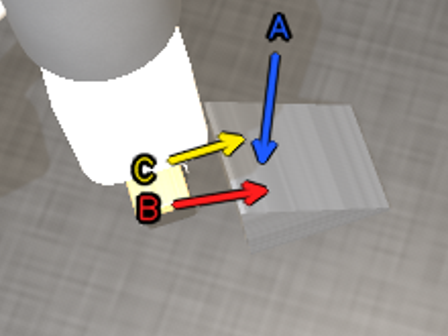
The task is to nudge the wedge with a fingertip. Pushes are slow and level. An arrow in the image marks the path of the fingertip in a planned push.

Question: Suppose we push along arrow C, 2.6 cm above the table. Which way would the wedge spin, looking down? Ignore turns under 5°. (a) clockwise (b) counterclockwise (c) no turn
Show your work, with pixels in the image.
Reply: The push goes from [171, 160] to [239, 139].
In the image, it goes mostly right.
The center of mass is at [279, 171]. Projected to the push's height, it's at [278, 161].
The push's line passes above the center of mass.
Pushing right, above the center of mass, turns it clockwise.
Answer: a
